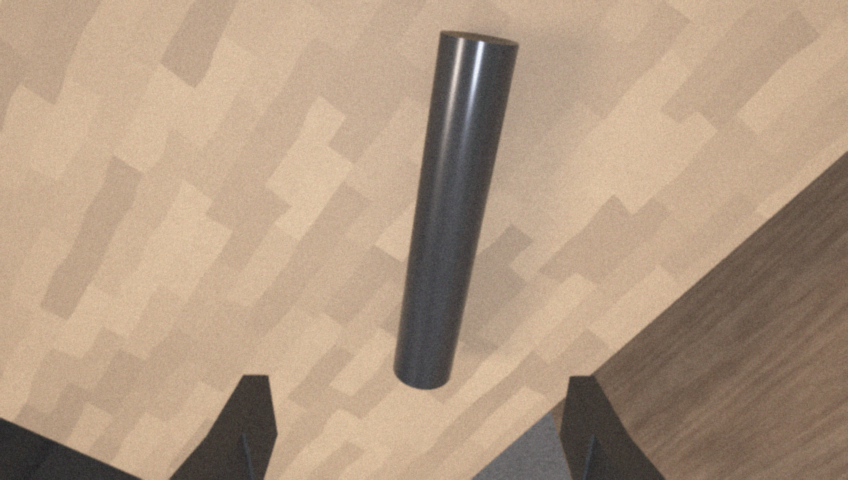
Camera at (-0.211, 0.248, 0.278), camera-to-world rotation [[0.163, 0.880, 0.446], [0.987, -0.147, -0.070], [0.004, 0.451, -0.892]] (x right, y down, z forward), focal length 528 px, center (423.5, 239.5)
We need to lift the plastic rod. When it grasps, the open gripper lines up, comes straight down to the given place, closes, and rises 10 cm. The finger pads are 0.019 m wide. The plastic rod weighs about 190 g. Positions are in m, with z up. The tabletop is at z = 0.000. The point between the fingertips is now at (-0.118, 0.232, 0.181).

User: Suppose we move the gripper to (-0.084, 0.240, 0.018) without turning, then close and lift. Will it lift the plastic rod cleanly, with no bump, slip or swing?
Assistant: Yes.

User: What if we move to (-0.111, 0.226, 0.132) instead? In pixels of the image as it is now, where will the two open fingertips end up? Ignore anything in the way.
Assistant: (298, 315) and (511, 316)

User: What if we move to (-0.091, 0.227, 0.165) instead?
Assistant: (297, 435) and (539, 436)
